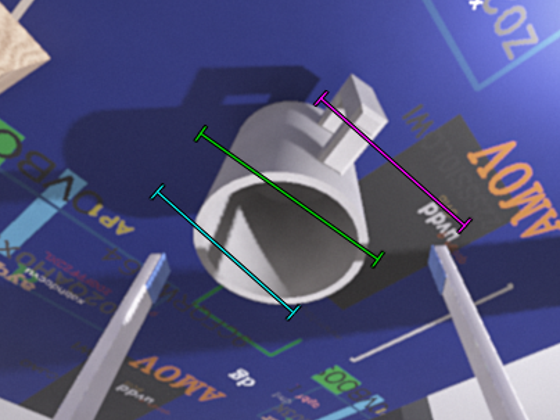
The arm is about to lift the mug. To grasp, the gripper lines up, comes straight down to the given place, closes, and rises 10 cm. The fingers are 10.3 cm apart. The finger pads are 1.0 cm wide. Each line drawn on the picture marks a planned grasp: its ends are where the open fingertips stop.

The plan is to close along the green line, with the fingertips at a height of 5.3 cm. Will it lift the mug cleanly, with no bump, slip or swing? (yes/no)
yes
